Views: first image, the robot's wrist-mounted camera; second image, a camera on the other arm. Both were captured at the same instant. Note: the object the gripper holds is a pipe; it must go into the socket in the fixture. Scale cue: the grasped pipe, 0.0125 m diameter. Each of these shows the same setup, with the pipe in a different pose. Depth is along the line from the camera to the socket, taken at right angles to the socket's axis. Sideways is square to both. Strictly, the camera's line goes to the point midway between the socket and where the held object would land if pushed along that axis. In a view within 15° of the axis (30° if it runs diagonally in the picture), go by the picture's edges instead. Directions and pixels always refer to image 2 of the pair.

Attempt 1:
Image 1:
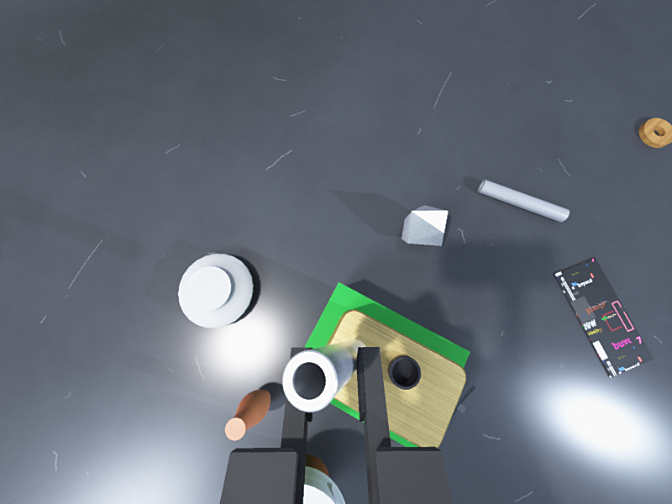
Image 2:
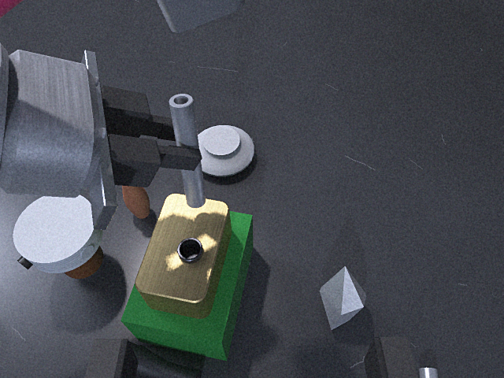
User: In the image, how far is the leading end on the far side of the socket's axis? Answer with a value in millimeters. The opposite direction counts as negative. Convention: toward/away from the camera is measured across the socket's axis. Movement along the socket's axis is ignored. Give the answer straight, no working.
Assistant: 26.1

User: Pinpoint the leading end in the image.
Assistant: (196, 201)

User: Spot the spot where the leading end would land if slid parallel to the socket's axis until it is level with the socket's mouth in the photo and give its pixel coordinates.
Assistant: (198, 209)

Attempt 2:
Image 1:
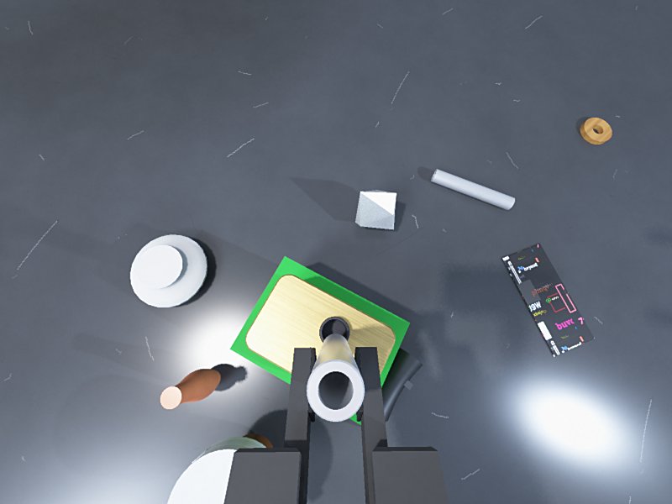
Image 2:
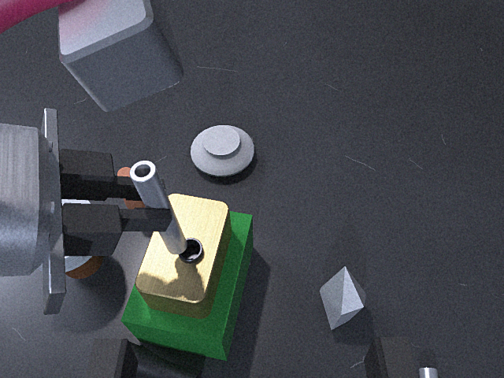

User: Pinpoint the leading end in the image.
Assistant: (177, 245)

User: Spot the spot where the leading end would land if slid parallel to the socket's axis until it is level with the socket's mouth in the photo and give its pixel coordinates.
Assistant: (179, 251)

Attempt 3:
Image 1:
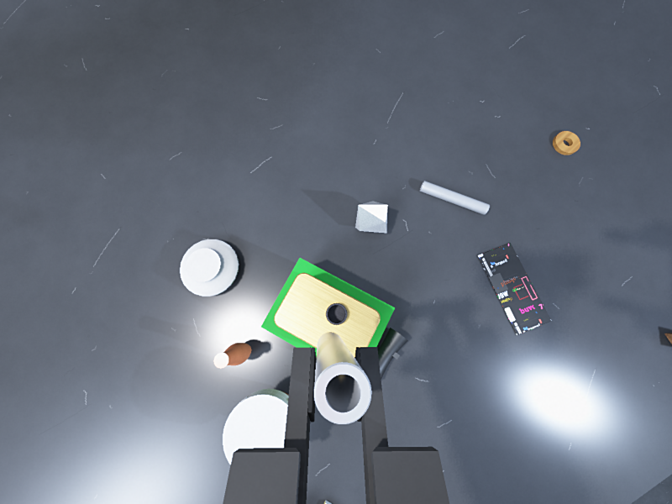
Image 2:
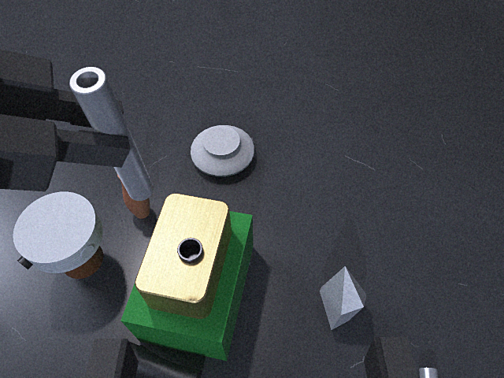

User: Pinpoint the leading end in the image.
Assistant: (140, 189)

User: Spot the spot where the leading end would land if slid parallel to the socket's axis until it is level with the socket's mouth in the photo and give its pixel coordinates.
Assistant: (166, 250)

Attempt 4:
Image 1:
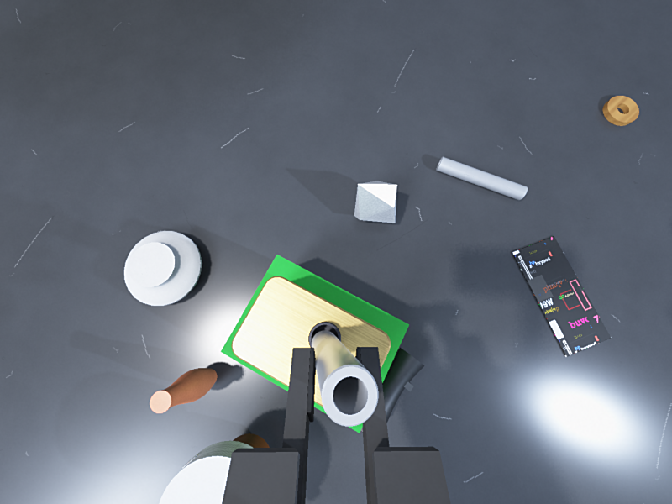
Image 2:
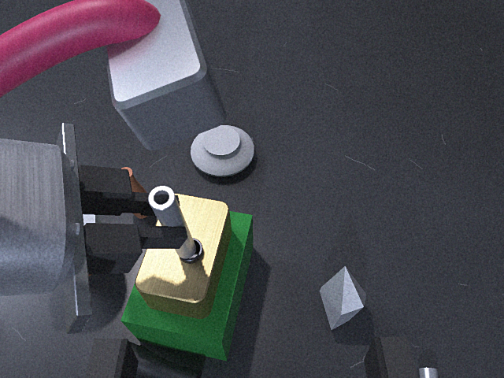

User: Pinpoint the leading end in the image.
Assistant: (186, 249)

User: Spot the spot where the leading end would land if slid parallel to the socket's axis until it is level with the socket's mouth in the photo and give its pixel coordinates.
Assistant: (186, 249)
